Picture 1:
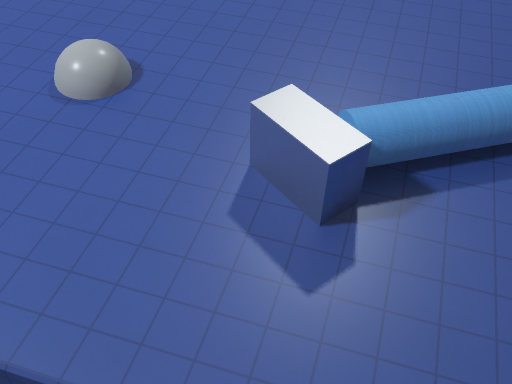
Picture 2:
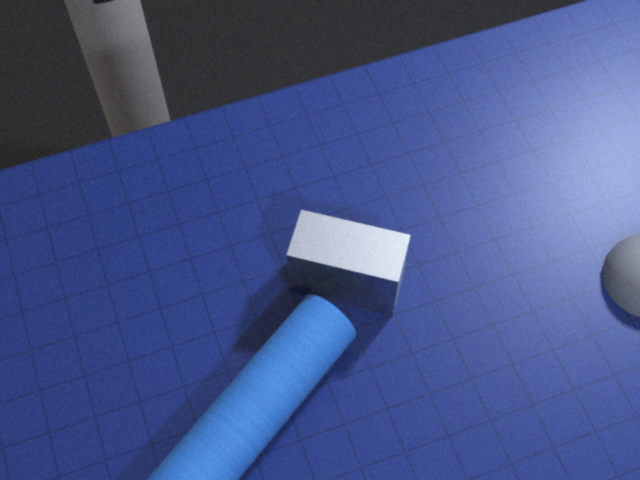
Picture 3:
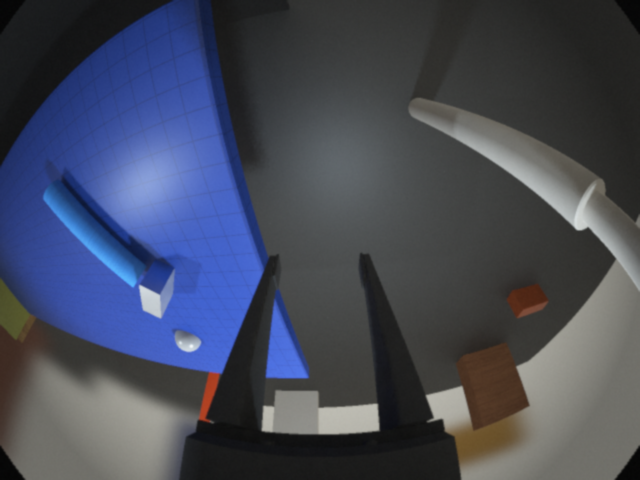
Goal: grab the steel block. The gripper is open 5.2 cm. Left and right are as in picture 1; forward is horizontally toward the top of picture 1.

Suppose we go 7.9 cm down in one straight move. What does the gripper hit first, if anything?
The table
